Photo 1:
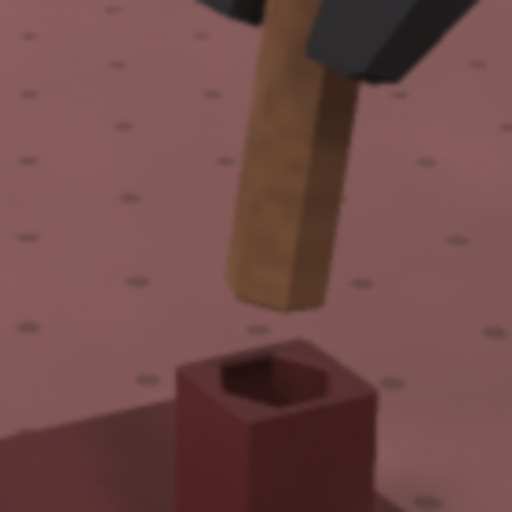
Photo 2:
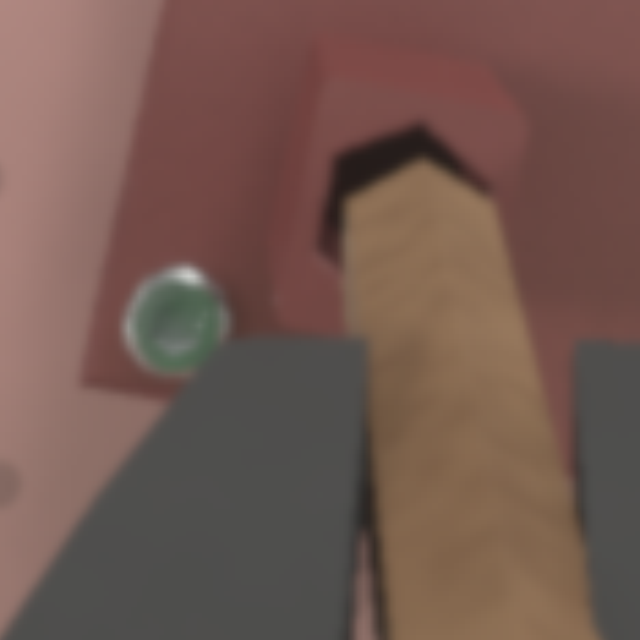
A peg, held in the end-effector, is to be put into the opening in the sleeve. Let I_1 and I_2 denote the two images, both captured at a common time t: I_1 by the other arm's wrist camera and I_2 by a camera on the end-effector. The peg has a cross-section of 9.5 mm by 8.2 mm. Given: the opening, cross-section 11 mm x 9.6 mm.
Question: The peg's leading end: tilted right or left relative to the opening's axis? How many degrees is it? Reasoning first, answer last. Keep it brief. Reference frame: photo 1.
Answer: Leading end at (273, 296)
20 mm back along its center line: (306, 86)
If it were straight, that would be at (278, 90)
The difference has a component of 28.0 px right
At about 11.44 px/mm, that's 28.0 / 11.44 = 2.4 mm
Its tail end leans asin(2.4 / 20) = 7° that way, so its leading end points left
=> 7° left

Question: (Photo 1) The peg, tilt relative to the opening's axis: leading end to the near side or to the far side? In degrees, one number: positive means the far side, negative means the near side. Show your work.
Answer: If it were straight, the peg would be seen about 66° from end-on
It's seen about 72° from end-on
Its tail end leans 72 - 66 = 6° to the far side, so its leading end points to the near side
=> -6

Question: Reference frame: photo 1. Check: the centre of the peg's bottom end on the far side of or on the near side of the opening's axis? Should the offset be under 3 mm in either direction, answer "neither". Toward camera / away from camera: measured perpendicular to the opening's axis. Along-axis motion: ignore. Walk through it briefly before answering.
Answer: Photo 1: leading end at (273, 296), opening at (276, 379)
Photo 2: leading end at (417, 241), opening at (403, 218)
Let g be the gap along the axis, d the offset away from photo 1's camera, and s the offset to the right in photo 1
s ≈ -0.4 mm
In photo 1 it looks 7.4 mm out along the axis: 0.9 g + 0.44 d = 7.4
In photo 2 it looks 1.4 mm out along the axis: 0.22 g + 0.89 d + 0.4 s = 1.4
Solving: g = 8.4 mm, d = -0.3 mm
=> neither

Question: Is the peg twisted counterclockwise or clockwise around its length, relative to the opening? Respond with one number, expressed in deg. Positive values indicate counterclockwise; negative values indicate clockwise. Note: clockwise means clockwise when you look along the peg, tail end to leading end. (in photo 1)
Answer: 10
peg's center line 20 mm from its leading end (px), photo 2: (445, 404)
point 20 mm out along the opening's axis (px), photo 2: (433, 302)
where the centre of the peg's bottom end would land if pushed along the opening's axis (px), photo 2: (406, 210)
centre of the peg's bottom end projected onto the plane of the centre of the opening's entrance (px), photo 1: (271, 379)
